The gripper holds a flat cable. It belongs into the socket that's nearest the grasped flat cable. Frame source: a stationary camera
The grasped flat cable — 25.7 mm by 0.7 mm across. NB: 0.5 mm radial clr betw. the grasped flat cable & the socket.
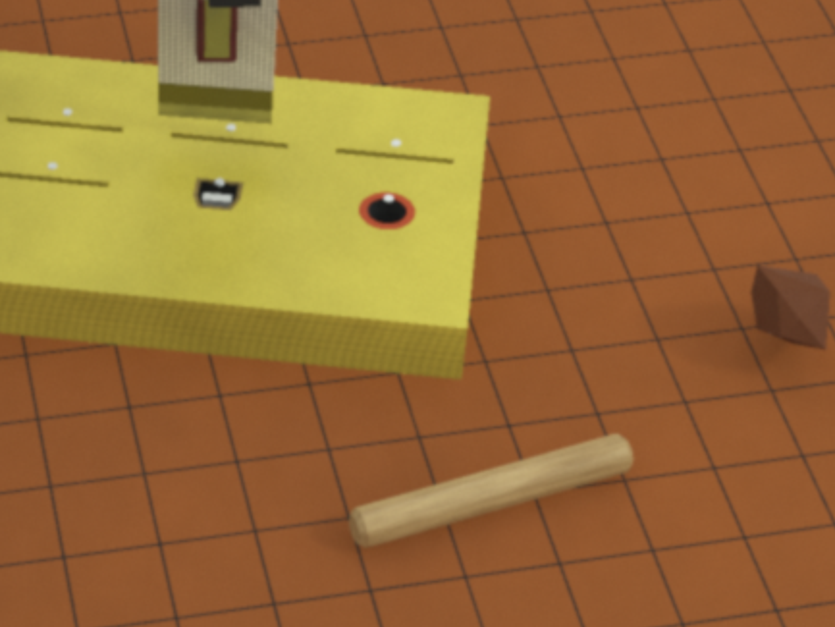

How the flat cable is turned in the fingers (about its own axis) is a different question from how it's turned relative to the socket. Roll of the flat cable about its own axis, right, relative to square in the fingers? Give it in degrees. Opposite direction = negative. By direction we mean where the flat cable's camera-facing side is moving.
-8.2

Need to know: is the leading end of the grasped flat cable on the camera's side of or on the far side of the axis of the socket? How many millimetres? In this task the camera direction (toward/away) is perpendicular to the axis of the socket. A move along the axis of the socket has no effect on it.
0.2 mm to the far side

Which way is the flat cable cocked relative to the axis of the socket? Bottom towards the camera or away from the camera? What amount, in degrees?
4.6 deg away

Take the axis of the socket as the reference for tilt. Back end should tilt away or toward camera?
away

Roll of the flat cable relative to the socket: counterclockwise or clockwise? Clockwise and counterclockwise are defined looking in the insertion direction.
counterclockwise

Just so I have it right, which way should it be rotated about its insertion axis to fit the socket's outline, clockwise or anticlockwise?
Clockwise
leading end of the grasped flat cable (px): (214, 118)
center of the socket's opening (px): (228, 139)
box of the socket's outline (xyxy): [169, 131, 287, 147]
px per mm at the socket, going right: 4.4
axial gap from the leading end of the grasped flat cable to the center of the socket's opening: 5.8 mm
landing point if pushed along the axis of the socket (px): (214, 138)
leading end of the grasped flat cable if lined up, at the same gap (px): (229, 119)
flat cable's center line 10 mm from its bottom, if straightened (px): (215, 83)
